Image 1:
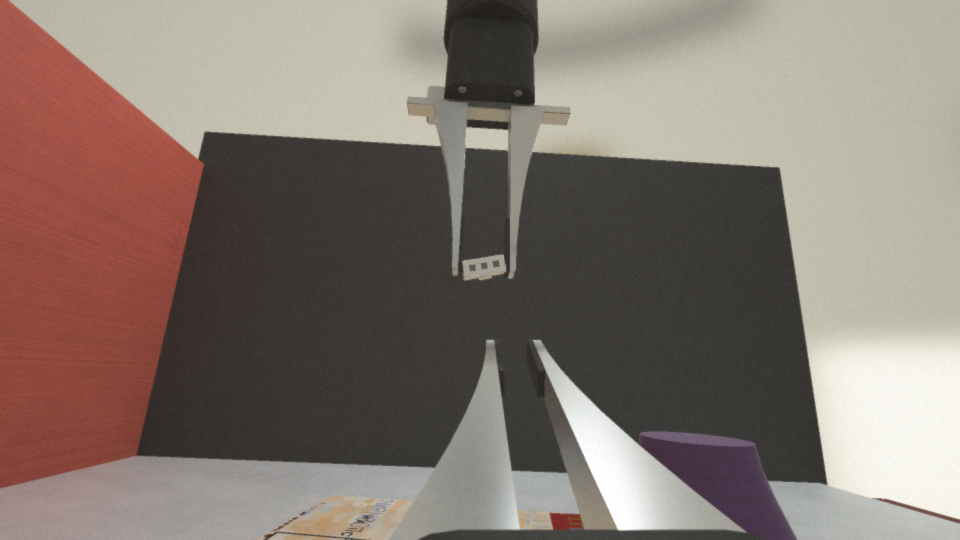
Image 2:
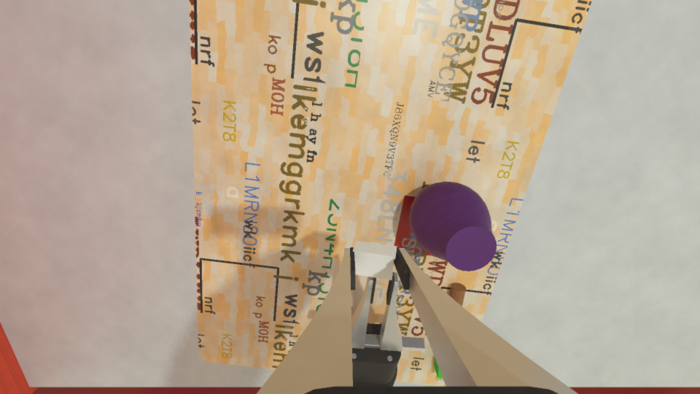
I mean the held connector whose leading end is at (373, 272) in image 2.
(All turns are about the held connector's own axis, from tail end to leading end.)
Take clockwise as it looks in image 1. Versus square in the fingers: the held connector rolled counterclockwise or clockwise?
Counterclockwise
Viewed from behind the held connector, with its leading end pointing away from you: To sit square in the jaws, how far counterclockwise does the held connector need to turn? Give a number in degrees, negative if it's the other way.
+12
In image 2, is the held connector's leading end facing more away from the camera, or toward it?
Away
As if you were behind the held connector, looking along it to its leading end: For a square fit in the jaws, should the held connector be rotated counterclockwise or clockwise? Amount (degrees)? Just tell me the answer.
12 deg counterclockwise
